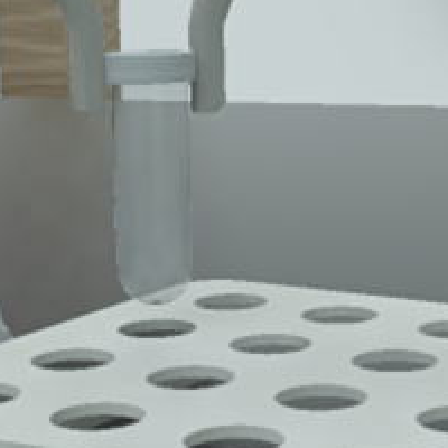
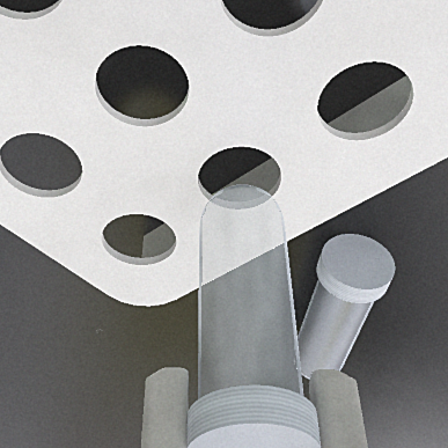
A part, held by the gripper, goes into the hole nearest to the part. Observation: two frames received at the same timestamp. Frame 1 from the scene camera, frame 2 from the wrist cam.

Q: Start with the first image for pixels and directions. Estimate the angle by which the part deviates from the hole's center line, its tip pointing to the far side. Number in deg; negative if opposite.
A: 0
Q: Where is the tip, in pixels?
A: [156, 303]
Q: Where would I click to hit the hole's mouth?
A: [157, 328]
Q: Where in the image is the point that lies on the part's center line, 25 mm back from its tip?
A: [152, 185]
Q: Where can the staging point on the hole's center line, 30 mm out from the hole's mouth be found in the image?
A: [152, 187]
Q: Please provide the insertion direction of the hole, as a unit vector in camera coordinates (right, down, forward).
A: [0.02, 0.99, 0.11]
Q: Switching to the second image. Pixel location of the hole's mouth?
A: [239, 179]
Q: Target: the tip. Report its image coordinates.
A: [240, 198]
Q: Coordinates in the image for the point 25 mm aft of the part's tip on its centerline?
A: [245, 300]
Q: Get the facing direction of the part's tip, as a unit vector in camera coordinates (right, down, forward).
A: [0.03, -0.75, 0.66]
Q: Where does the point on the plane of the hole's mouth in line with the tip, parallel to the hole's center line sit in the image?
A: [239, 179]
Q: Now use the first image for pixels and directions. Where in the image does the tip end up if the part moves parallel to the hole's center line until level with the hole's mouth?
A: [157, 328]
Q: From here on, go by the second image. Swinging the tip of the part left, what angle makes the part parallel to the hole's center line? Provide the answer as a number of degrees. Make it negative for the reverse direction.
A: 0
